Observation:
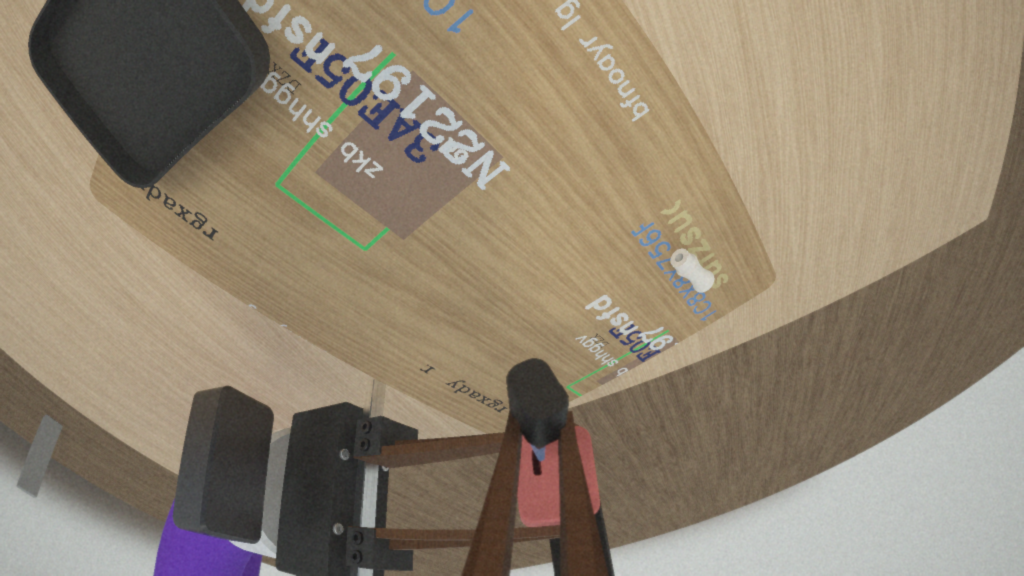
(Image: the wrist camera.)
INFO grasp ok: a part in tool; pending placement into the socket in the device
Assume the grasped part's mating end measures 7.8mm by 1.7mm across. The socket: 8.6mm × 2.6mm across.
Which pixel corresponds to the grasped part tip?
[536, 453]

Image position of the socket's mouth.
[536, 461]

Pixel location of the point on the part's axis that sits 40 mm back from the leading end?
[536, 397]

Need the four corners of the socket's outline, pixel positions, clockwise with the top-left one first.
[531, 449], [539, 448], [542, 474], [533, 475]

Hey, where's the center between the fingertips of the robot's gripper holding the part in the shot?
[540, 420]

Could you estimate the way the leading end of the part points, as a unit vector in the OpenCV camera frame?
[0.04, 0.64, 0.77]

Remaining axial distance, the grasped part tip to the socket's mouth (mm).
Hard to tell from nearly end-on: probably 0 to 13 mm. A look from the side would settle it.

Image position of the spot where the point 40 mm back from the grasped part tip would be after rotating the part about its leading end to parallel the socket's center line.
[538, 407]

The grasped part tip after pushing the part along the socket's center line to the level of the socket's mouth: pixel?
[536, 456]

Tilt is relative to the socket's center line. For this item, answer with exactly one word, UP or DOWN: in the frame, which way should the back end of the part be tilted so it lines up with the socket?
DOWN

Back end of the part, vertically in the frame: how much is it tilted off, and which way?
3.4°, up

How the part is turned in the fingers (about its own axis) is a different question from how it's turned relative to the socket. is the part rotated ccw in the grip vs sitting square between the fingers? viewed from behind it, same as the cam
yes

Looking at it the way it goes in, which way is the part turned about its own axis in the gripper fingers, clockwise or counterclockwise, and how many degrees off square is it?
28.7° counterclockwise

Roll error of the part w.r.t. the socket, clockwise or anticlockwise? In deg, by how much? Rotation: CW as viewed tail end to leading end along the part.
anticlockwise, 21.5°

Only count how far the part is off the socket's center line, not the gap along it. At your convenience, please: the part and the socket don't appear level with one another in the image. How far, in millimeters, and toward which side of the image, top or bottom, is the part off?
Toward the top, 1.8 mm

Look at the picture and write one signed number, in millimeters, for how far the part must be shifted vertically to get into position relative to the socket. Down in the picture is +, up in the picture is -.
+1.8 mm

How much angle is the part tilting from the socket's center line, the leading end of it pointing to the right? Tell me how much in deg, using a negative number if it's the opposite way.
+0.3
